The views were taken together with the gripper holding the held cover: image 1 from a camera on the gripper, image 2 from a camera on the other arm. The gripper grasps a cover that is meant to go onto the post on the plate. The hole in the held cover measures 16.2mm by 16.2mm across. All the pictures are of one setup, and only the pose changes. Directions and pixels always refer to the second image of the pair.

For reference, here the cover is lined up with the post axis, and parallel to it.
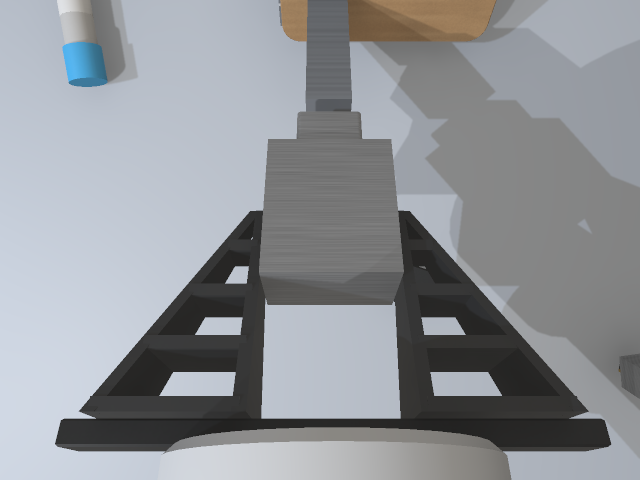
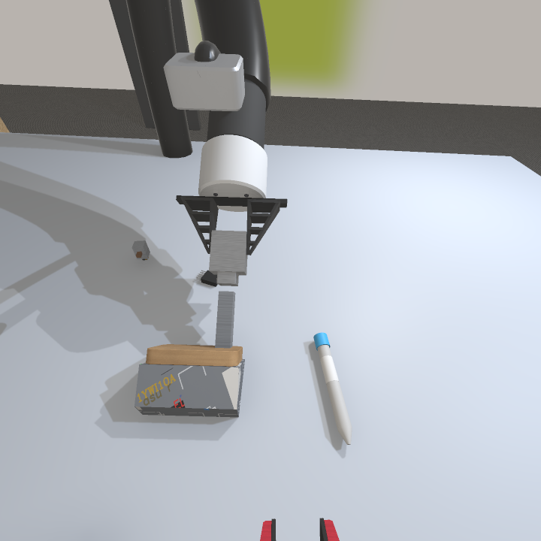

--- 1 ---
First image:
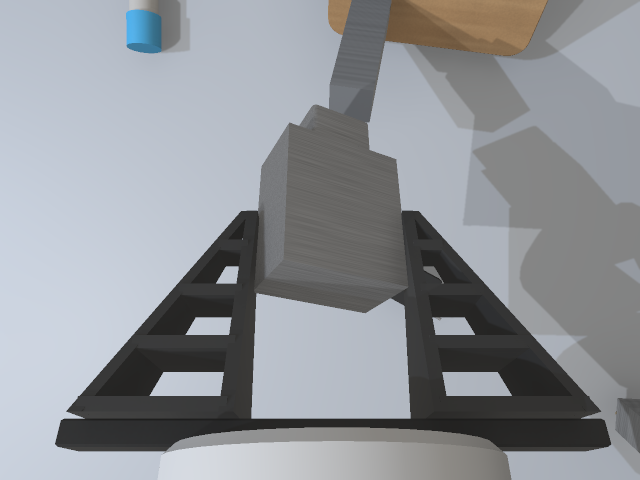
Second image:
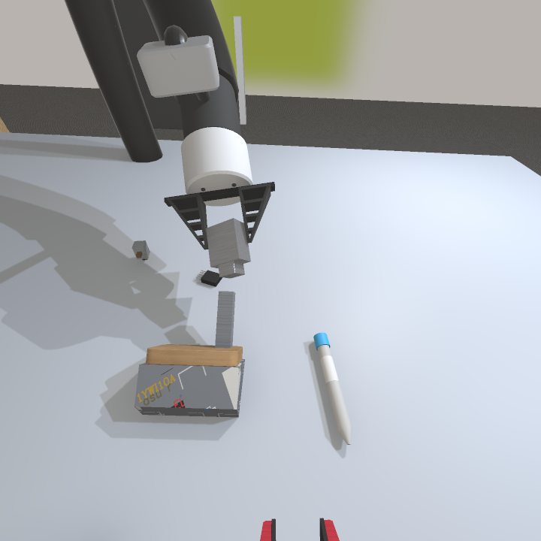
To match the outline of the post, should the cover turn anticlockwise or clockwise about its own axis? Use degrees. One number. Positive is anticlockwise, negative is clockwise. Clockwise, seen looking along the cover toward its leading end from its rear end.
27
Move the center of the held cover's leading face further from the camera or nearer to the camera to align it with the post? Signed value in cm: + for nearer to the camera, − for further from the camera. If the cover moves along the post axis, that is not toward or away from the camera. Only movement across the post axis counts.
-0.4
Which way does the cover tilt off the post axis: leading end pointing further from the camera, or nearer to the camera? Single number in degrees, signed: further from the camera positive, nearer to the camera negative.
-3
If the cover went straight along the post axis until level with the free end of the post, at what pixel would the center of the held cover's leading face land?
(231, 291)

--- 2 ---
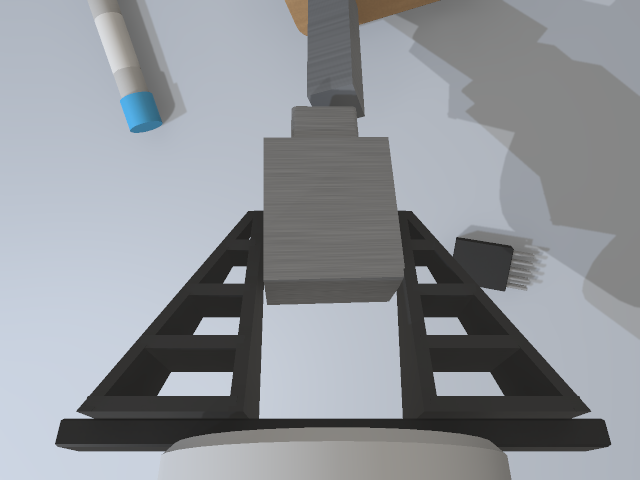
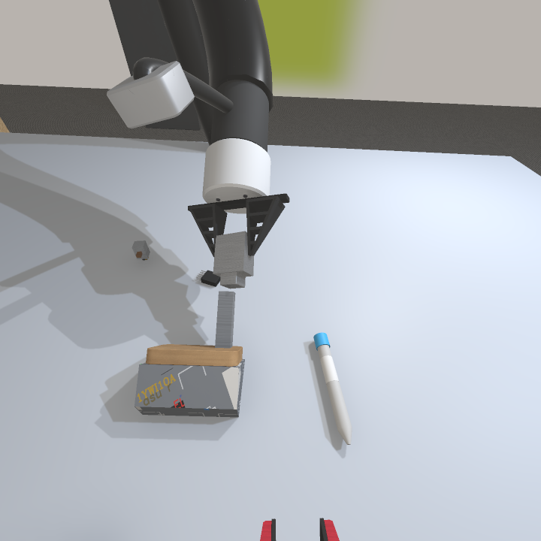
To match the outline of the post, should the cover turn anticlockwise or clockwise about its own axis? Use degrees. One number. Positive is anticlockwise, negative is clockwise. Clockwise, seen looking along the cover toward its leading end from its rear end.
23
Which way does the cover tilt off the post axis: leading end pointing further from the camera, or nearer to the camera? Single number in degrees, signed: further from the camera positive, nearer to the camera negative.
-5
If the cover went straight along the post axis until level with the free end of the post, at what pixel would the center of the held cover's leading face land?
(232, 292)

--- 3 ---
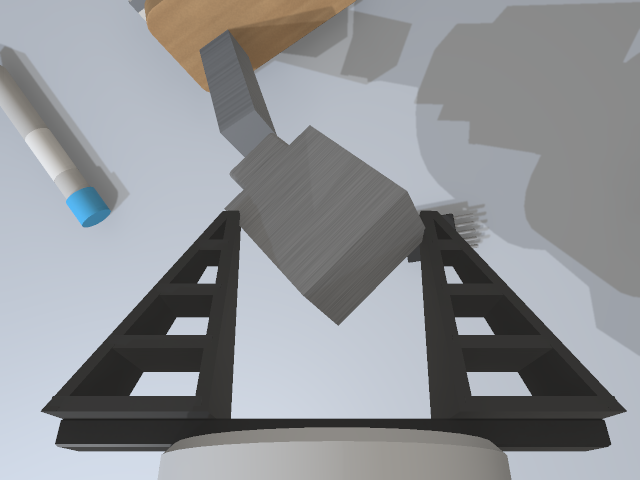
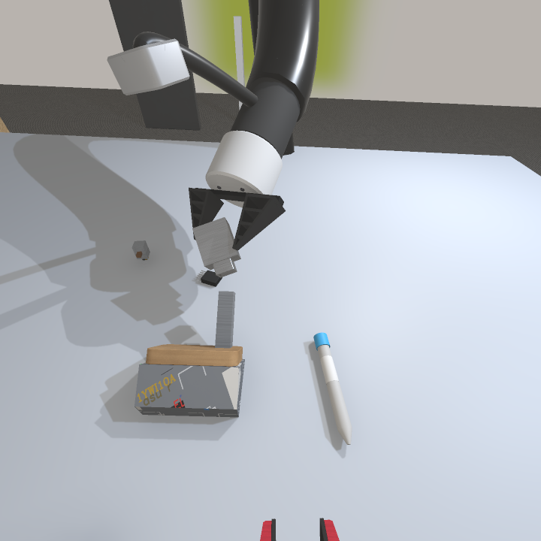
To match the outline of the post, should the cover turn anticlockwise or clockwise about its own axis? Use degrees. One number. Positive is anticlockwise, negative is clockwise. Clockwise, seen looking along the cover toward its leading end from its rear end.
3
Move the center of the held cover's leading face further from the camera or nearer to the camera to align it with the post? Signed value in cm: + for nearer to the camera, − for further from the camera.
0.1
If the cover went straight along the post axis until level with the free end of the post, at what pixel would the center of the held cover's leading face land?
(225, 292)

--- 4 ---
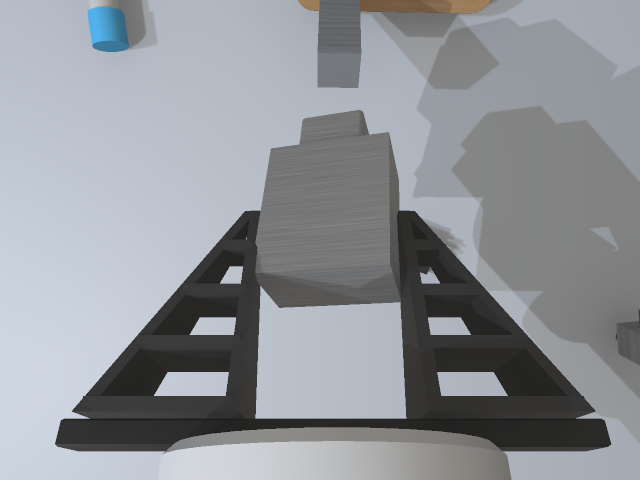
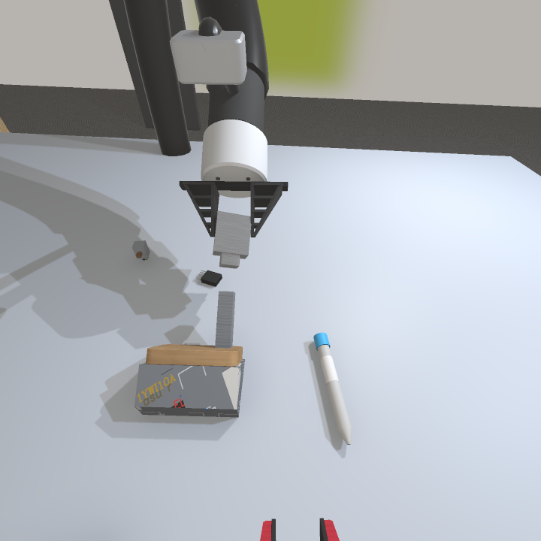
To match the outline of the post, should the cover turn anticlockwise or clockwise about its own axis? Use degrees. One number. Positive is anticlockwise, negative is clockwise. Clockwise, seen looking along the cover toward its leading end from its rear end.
-15
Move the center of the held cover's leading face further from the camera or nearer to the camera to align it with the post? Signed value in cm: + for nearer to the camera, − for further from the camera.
0.3
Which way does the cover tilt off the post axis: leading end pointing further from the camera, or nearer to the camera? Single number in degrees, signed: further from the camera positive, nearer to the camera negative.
2
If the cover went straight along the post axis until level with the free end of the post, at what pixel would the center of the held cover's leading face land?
(227, 292)
